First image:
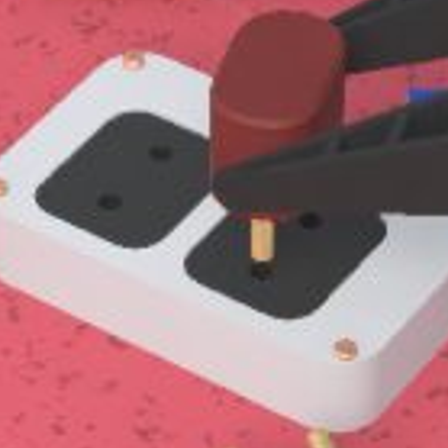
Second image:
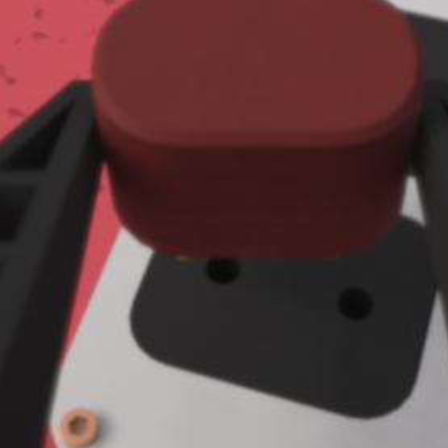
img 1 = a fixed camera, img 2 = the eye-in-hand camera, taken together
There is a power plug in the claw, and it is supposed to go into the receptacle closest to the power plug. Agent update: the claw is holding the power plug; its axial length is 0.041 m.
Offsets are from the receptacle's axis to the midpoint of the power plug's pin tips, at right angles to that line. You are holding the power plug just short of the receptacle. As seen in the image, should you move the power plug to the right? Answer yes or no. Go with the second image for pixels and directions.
Yes

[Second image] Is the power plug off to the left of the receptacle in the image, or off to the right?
It's off to the left.

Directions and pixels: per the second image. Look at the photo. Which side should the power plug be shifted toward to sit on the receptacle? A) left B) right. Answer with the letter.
B

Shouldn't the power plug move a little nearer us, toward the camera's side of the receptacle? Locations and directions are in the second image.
Yes

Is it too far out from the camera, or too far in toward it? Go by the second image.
Too far out from the camera, 1.0 mm.

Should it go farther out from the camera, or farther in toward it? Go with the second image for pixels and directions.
Farther in toward the camera, 1.0 mm.

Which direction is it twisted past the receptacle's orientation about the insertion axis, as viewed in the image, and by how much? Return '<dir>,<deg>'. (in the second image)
counterclockwise,17

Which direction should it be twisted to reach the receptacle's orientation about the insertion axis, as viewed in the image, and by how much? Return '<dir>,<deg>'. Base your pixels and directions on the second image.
clockwise,17
